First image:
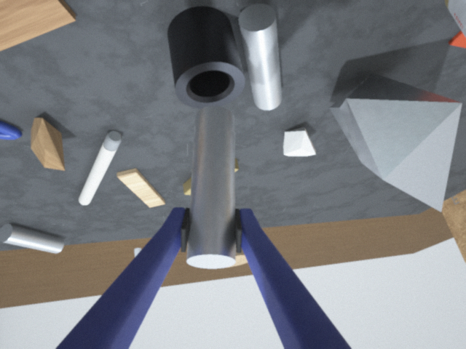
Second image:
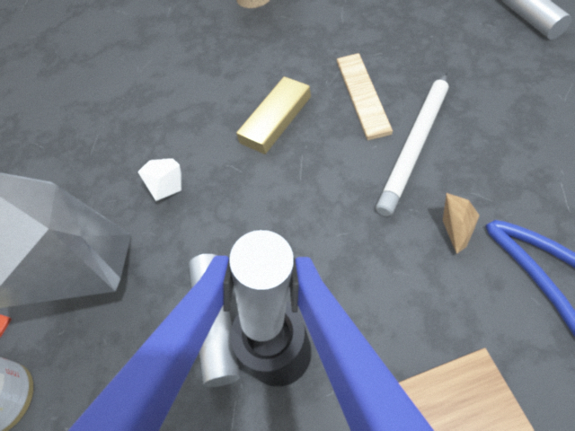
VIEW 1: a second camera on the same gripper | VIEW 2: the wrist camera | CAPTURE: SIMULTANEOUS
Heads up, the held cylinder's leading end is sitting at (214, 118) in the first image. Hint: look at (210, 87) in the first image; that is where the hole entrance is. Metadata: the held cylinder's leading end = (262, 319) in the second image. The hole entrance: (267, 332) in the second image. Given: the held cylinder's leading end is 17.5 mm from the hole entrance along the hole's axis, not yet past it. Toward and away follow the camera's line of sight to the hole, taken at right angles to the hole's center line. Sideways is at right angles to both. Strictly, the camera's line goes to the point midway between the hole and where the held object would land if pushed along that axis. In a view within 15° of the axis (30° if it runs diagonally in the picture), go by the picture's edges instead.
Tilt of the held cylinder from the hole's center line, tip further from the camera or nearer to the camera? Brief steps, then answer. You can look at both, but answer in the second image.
Tip at (262, 319)
50 mm back along its center line: (261, 277)
If it were straight, that would be at (233, 269)
The difference has a component of 20.4 px nearer to the camera
At about 2.88 px/mm, that's 20.4 / 2.88 = 7.1 mm
Its tail end leans asin(7.1 / 50) = 8° that way, so its tip points further from the camera
Answer: Further
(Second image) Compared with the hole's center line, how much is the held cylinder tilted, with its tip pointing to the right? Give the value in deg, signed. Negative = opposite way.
-7
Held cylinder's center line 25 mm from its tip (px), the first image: (213, 166)
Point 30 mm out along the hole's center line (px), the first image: (221, 141)
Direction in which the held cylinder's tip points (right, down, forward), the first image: [0.00, -0.87, 0.49]
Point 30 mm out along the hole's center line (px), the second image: (254, 309)
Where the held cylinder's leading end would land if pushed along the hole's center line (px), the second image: (269, 331)
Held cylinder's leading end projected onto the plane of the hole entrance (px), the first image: (208, 88)
